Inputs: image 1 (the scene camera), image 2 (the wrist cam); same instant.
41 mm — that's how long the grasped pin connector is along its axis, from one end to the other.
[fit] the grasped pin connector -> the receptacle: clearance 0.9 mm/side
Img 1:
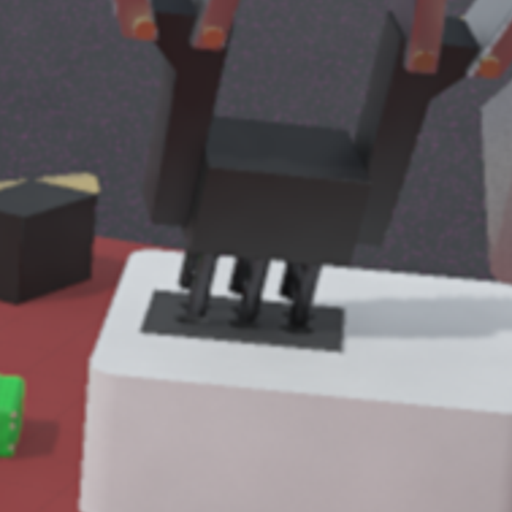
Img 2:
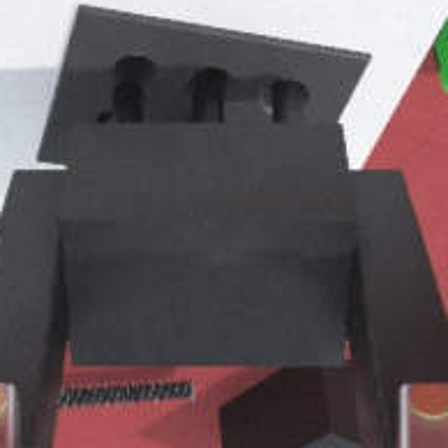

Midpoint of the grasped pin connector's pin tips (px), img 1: (242, 303)
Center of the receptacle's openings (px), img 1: (245, 317)
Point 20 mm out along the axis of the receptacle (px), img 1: (252, 232)
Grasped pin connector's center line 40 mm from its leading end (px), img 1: (279, 150)
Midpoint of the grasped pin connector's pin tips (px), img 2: (207, 126)
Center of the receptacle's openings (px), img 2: (199, 113)
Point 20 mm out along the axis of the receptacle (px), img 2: (209, 212)
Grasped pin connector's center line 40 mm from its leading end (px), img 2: (207, 292)
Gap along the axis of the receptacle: 3.2 mm
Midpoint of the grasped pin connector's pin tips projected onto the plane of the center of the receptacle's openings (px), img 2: (206, 111)
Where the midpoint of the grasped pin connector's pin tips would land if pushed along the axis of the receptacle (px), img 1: (240, 317)

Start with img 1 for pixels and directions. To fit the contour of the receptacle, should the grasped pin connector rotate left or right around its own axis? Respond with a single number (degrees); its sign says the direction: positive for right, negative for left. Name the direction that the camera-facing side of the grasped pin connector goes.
-16

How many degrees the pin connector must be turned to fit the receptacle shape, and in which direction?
16° clockwise

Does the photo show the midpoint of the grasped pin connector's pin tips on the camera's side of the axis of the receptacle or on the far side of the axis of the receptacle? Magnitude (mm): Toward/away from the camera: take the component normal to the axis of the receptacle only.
Camera's side, 0.5 mm

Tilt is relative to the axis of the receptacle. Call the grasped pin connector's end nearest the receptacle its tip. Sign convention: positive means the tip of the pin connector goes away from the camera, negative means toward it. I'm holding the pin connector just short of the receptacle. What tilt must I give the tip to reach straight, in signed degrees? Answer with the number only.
-13

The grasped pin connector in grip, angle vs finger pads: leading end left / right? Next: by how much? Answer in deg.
0 degrees

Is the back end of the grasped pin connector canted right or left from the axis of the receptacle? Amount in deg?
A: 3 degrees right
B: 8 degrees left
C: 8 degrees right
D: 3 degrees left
C

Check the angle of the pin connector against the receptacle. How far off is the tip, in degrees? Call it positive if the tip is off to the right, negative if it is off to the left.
-8°
